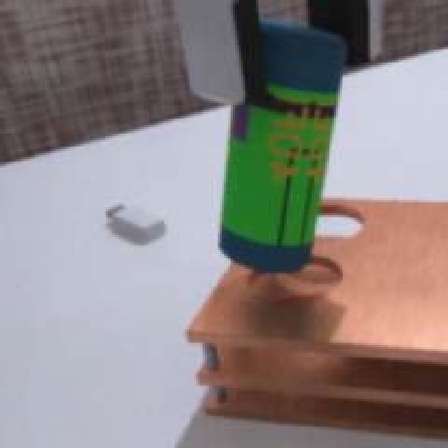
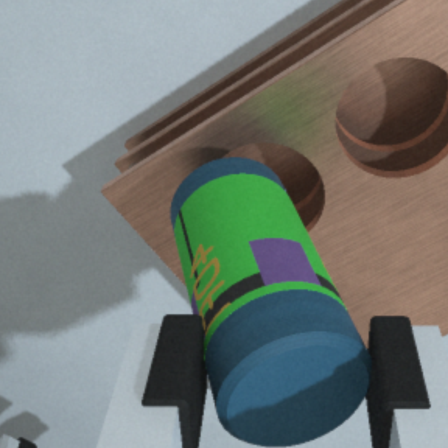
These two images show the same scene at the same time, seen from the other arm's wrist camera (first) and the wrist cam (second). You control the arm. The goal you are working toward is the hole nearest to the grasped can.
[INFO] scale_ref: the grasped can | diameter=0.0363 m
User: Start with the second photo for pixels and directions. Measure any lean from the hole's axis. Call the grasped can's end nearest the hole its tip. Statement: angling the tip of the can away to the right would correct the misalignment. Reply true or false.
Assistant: true
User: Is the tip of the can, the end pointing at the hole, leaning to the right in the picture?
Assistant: No
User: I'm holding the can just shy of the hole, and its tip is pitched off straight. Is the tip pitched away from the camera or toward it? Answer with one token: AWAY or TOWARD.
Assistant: TOWARD
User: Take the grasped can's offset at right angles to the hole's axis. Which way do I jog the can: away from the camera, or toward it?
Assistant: away
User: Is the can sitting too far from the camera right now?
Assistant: No
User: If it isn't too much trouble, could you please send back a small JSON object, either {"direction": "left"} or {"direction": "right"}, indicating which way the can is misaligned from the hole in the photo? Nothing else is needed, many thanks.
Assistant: {"direction": "left"}
